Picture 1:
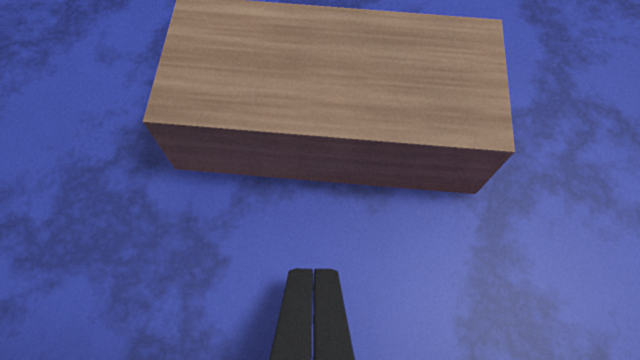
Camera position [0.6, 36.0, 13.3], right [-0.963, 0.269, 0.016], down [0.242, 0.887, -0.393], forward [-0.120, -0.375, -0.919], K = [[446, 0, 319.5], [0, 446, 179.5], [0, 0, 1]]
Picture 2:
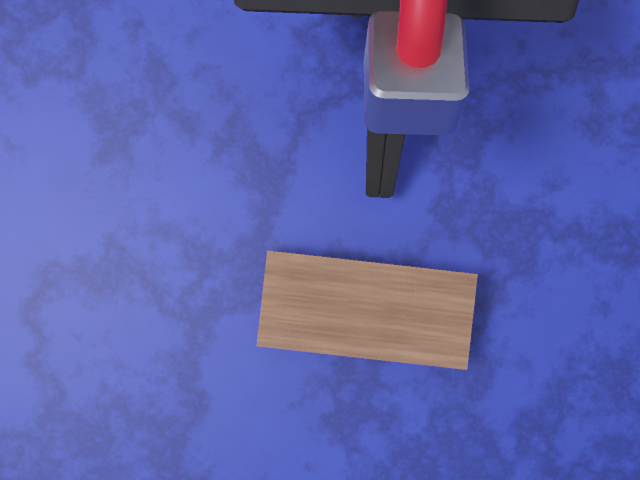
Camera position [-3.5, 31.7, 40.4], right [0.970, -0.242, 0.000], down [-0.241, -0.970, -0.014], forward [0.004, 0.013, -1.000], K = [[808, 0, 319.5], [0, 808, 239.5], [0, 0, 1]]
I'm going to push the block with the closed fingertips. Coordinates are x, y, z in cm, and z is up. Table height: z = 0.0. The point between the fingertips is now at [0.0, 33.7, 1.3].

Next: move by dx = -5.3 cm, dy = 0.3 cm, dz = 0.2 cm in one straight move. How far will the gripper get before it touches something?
All the way

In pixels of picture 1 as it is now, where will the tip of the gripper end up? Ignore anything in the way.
[501, 232]

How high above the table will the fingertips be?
1.4 cm

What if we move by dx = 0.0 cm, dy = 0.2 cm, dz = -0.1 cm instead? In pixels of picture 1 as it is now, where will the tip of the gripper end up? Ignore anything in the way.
[315, 282]

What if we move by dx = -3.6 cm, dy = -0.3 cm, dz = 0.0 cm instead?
[432, 230]

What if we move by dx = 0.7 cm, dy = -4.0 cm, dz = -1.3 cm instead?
[261, 169]
